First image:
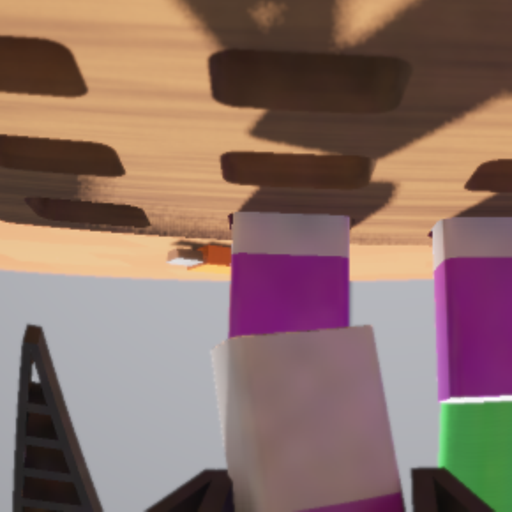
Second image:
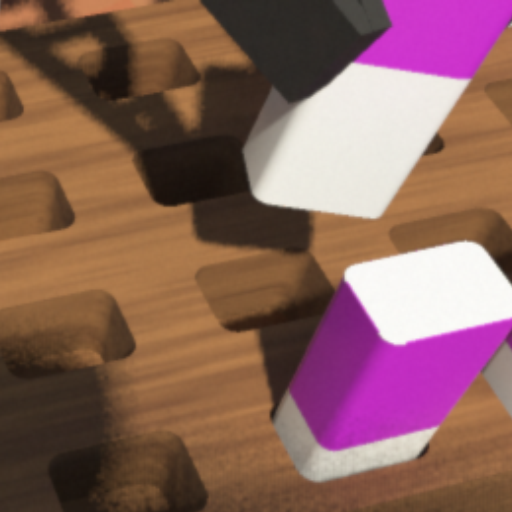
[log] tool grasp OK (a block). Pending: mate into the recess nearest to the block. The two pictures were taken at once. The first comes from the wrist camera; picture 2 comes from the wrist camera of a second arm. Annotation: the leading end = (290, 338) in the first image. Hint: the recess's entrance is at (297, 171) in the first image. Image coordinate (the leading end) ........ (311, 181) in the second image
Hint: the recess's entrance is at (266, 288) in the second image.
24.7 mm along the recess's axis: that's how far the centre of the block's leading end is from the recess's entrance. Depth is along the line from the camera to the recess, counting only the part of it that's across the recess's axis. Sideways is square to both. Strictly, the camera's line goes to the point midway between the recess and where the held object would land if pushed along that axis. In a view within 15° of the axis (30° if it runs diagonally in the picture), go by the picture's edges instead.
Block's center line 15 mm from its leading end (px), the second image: (360, 95)

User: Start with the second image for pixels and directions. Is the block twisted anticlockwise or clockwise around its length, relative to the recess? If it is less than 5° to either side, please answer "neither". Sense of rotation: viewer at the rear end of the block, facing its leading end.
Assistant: Clockwise
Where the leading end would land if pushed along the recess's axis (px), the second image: (266, 292)

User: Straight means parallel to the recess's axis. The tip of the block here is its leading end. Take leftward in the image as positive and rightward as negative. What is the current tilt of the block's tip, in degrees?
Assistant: 7°
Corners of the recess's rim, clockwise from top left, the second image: (189, 268), (306, 243), (346, 308), (225, 336)
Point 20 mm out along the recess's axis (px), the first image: (294, 305)

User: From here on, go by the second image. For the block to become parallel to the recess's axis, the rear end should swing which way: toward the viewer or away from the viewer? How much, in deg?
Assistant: 6° toward
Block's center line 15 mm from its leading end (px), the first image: (307, 443)
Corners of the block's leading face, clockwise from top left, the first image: (207, 350), (232, 336), (378, 323), (340, 340)

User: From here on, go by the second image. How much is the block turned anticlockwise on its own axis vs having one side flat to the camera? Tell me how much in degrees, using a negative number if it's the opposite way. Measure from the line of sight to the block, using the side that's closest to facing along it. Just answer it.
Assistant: 28

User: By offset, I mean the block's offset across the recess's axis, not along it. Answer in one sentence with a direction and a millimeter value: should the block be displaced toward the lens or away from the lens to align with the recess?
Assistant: It should be displaced 0.8 mm away from the lens.
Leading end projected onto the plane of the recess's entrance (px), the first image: (294, 173)

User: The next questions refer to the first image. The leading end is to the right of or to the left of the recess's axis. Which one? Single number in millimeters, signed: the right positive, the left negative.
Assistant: -0.4
